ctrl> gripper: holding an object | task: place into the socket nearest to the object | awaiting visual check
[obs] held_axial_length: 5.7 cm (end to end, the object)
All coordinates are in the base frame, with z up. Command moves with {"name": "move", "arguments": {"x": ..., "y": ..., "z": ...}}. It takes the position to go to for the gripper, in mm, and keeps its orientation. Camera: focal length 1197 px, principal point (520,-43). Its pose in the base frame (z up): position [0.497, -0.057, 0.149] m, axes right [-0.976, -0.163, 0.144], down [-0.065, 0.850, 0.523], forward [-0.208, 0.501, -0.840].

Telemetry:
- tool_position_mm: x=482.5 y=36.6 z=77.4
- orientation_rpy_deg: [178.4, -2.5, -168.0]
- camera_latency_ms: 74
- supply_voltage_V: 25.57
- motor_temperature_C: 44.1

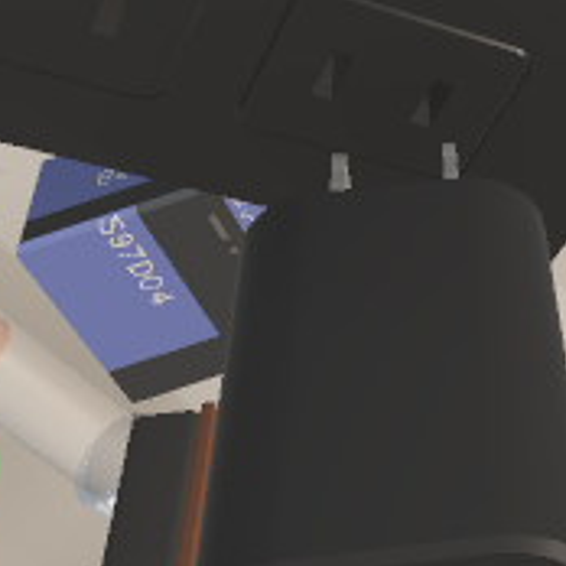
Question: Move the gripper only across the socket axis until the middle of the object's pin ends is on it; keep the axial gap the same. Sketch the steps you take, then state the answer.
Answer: Now at x=482.5 y=36.6 z=77.4
Move by x=2.2 y=-5.7 z=0.6
x: 482.5 + 2.2 = 484.7
y: 36.6 - 5.7 = 30.9
z: 77.4 + 0.6 = 78.0
Answer: {"name": "move", "arguments": {"x": 484.7, "y": 30.9, "z": 78.0}}
